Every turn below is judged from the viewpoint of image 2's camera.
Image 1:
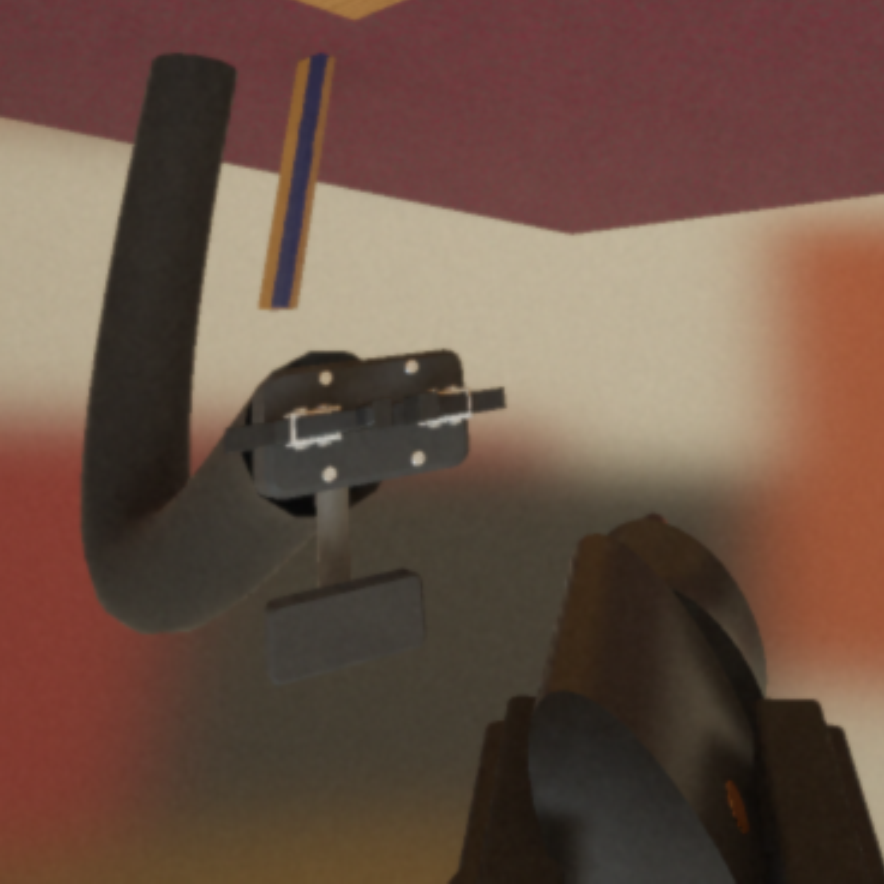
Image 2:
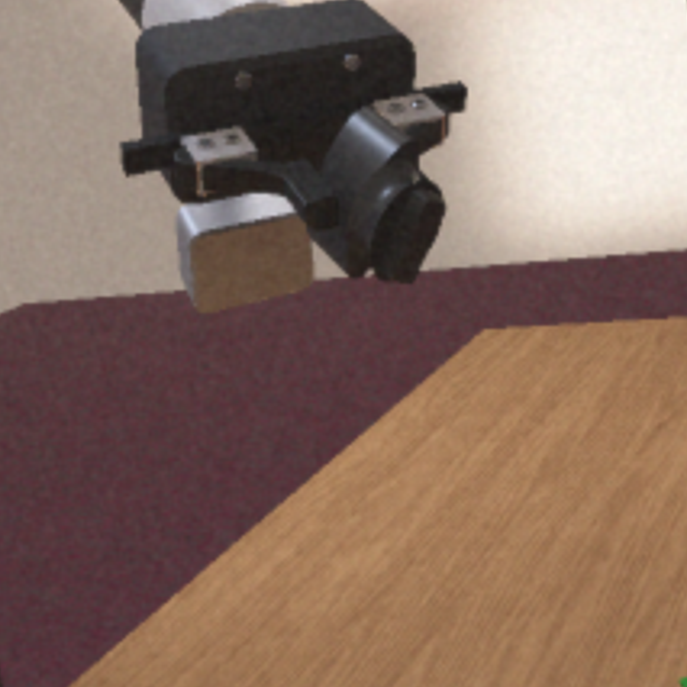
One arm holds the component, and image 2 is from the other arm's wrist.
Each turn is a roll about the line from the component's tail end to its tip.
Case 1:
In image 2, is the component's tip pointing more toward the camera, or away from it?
toward

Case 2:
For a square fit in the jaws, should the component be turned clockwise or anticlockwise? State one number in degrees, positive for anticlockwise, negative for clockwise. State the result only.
27

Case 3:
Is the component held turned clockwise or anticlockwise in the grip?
clockwise
